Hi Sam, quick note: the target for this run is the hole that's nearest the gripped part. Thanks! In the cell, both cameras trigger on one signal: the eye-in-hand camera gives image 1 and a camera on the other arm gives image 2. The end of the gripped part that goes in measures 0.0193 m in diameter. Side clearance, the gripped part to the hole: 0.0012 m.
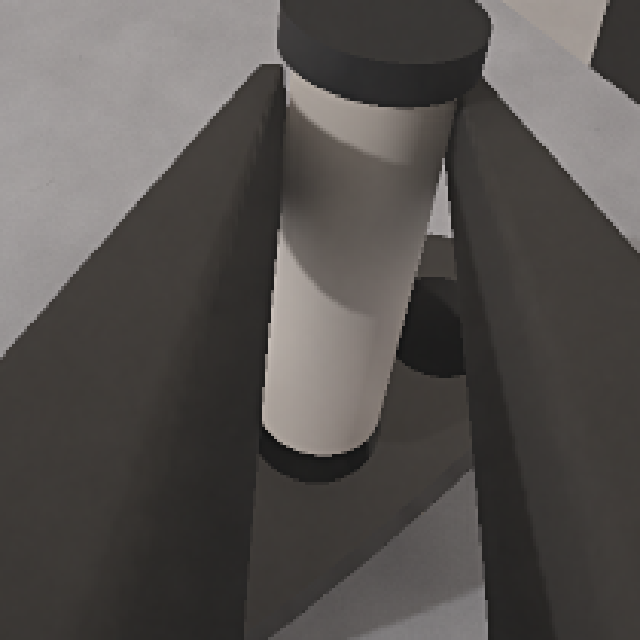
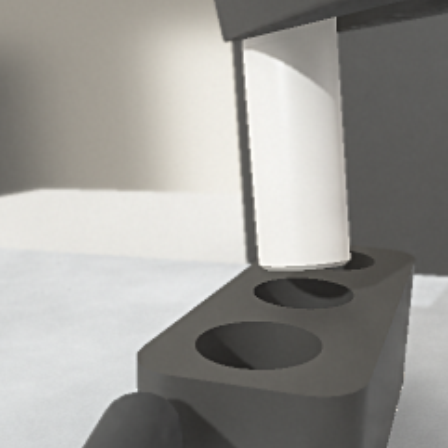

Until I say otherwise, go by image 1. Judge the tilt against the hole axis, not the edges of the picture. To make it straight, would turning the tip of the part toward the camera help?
No
